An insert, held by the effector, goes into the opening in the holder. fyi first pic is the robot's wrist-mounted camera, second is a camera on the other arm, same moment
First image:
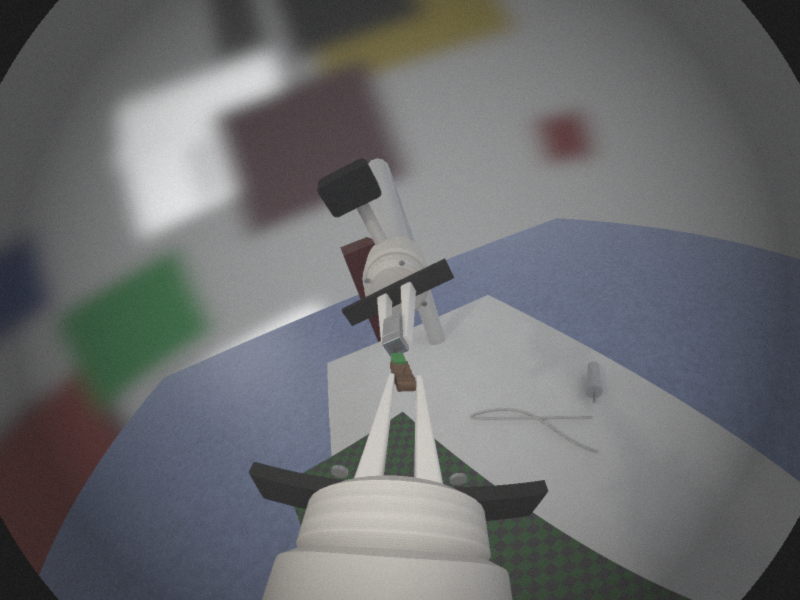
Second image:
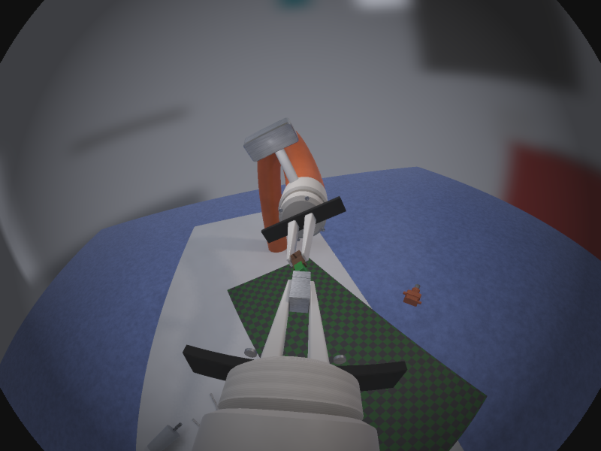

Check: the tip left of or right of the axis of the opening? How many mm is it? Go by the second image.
Left, 0.1 mm
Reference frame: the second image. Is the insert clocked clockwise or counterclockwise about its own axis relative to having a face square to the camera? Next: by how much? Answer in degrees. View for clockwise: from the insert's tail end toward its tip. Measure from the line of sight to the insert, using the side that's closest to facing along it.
Hard to tell from this view: probably between 23.0° clockwise and 7.0° counterclockwise. I'd look again from closer, or from another side.
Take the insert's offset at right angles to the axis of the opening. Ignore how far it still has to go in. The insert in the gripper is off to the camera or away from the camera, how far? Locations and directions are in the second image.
Away from the camera, 1.2 mm.
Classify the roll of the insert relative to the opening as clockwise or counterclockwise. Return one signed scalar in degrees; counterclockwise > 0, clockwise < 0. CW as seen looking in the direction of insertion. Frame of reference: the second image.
-35.3
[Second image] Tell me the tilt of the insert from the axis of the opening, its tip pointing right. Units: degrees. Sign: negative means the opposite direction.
+12.8
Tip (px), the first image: (396, 357)
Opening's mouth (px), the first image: (395, 348)
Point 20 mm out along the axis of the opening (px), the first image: (395, 369)
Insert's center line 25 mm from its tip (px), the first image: (405, 382)
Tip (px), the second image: (301, 273)
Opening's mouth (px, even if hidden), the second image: (301, 278)
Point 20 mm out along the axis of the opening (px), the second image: (302, 264)
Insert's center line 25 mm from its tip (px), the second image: (296, 257)
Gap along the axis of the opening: 8.5 mm
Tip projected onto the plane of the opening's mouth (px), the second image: (301, 279)
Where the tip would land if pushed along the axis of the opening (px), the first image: (396, 349)
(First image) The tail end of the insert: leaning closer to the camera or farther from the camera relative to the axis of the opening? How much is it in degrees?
Closer, 6.6°
